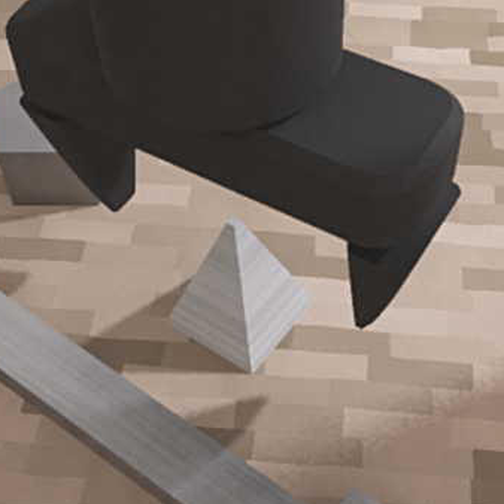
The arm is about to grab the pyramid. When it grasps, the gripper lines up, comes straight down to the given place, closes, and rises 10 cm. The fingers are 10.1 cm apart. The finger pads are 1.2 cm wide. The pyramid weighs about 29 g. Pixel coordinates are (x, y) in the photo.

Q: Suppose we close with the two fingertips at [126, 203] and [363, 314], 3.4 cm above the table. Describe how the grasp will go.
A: It's held firmly, and lifts cleanly.
